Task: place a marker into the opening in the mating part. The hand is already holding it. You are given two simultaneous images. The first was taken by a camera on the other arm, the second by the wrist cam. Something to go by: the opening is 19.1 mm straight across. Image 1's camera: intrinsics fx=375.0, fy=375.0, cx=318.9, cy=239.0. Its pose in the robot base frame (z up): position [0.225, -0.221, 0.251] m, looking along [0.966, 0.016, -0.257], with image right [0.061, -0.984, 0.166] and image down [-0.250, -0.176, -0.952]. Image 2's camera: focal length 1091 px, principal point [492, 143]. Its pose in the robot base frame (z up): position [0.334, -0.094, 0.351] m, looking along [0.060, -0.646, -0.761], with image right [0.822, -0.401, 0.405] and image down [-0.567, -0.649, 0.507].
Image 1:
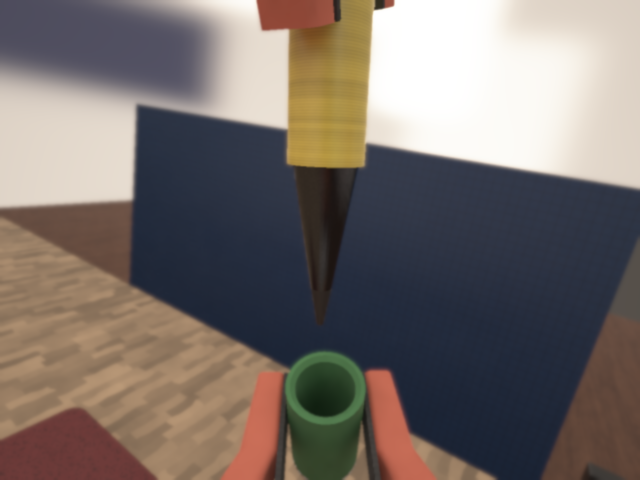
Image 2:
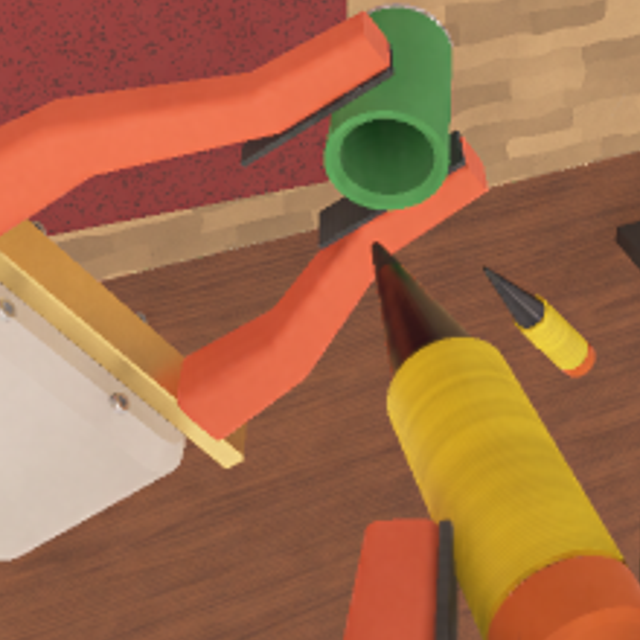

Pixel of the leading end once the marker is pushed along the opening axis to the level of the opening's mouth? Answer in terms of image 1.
[320, 382]
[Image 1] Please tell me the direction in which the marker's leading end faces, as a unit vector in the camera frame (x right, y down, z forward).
[-0.03, 0.97, 0.26]
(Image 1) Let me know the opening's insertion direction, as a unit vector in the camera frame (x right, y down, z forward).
[0.00, 0.80, 0.59]
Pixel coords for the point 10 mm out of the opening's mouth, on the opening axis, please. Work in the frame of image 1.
[325, 365]
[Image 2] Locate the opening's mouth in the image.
[386, 162]
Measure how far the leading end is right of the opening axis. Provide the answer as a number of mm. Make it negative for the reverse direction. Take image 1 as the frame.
-1.6
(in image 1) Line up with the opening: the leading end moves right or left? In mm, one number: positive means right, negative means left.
1.6
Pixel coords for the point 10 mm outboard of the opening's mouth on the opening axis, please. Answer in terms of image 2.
[383, 193]
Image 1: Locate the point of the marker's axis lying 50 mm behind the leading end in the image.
[326, 131]
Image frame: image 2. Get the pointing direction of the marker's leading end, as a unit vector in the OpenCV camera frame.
[-0.34, -0.42, 0.84]
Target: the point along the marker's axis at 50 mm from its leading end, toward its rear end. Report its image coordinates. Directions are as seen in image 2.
[465, 423]
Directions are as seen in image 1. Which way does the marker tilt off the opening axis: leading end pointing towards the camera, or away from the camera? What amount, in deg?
towards, 21°
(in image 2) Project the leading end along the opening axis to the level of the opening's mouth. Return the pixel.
[385, 154]
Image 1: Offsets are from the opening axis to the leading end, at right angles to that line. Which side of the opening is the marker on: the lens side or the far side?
the far side
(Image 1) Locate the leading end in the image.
[319, 323]
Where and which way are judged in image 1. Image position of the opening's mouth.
[325, 385]
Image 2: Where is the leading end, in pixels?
[375, 246]
